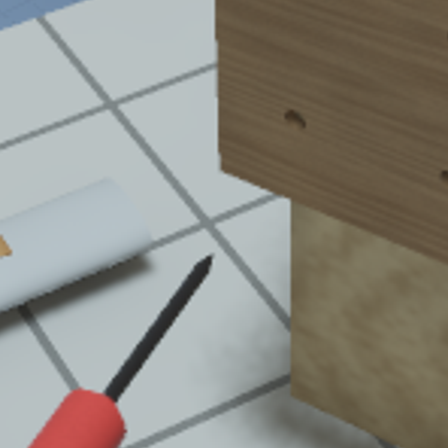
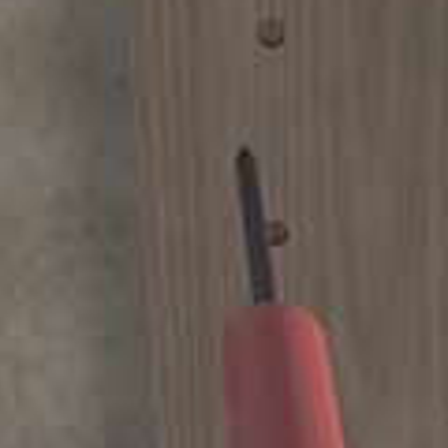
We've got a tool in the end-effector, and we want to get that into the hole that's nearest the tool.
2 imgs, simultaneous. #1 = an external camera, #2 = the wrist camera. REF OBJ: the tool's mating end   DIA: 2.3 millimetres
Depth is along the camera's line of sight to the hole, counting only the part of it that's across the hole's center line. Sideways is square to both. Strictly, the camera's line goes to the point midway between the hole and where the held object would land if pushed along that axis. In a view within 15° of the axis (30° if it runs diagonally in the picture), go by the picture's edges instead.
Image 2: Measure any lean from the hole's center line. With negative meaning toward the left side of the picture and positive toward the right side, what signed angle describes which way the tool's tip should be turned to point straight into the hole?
+6°

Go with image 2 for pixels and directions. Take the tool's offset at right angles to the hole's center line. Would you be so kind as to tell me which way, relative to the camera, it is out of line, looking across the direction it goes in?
Away from the camera

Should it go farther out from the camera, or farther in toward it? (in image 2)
Farther in toward the camera, 3 mm.

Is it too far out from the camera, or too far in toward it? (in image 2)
Too far out from the camera, 3 mm.

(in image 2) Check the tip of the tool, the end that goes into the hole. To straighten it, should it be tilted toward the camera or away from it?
Away from it

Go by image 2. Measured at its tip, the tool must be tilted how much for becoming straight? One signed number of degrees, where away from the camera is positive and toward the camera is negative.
+6°

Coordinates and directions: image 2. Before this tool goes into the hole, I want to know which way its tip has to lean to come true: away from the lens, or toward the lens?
Away from the lens

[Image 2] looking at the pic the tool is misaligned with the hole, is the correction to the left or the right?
to the right

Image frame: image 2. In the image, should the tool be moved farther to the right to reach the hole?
Yes

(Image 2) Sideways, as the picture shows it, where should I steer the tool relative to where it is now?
Further right
